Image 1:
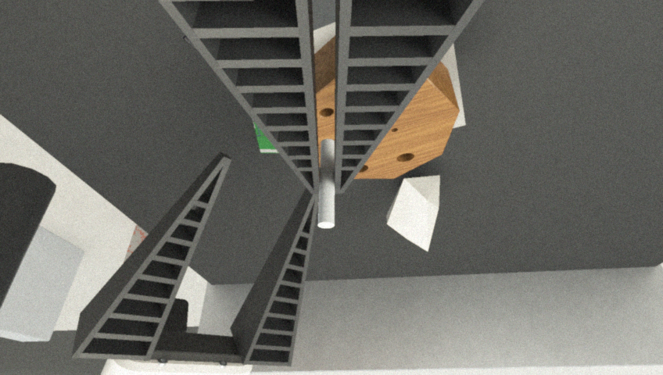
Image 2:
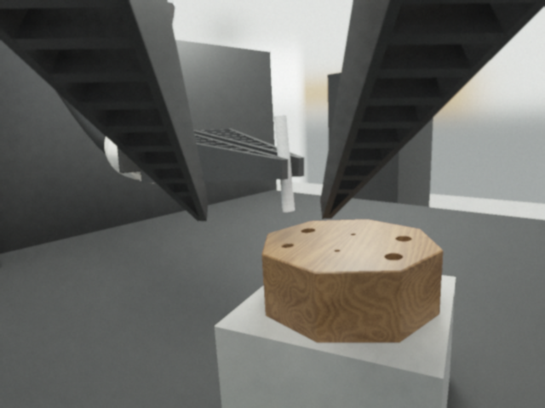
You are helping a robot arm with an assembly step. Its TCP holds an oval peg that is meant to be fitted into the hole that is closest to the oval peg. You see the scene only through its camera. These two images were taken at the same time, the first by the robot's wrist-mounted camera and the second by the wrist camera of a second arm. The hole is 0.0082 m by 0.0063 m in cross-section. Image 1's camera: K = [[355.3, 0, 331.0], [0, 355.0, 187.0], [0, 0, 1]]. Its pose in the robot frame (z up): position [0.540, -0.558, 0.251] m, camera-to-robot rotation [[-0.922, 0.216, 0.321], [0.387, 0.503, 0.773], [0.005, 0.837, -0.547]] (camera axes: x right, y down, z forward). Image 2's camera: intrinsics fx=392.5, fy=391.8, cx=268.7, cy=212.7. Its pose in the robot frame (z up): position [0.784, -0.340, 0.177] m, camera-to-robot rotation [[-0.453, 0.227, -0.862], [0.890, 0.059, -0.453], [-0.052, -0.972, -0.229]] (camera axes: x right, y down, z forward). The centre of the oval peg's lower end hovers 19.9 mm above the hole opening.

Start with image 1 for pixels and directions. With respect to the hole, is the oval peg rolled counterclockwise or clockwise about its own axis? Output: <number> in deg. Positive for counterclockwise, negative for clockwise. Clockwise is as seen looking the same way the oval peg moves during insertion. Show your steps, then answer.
Across its leading end, its midline runs from (321, 142) to (334, 142)
Matched to the hole, that would run from (321, 144) to (334, 140)
So it's rolled about 23° clockwise
So: -23

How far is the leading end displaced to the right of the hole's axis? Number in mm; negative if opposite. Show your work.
Leading end at (327, 142), hole at (326, 112)
Gap along the axis ≈ 19.9 mm
Pushed straight in, it lands at (327, 114)
Its miss has a component of 1.1 px right
Scale that way ≈ 1.8 px/mm
Offset = 1.1 / 1.8 = 0.6 mm
So: 0.6

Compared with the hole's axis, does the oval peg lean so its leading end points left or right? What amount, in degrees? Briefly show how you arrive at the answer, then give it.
Leading end at (327, 142)
50 mm back along its center line: (326, 225)
If it were straight, that would be at (327, 227)
The difference has a component of 1.6 px left
At about 2.25 px/mm, that's 1.6 / 2.25 = 0.7 mm
Its back end leans asin(0.7 / 50) = 1° that way, so its leading end points right
So: right, 1°

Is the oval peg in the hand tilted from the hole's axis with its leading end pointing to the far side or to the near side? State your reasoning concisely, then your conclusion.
If it were straight, the oval peg would be seen about 50° from end-on
It's seen about 47° from end-on
Its back end leans 50 - 47 = 3° to the near side, so its leading end points to the far side
So: far side

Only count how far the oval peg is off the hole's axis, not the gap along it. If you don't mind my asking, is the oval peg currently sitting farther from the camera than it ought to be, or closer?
farther

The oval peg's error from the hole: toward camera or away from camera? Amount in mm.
Away from camera, 1.5 mm.
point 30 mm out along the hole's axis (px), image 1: (326, 155)
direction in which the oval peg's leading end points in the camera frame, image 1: [0.01, -0.81, 0.59]
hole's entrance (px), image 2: (287, 245)
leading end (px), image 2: (288, 210)
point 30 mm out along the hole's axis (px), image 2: (285, 192)
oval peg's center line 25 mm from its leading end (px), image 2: (284, 164)
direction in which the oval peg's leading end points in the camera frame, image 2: [0.10, 0.98, 0.20]
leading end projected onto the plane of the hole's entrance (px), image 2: (290, 245)
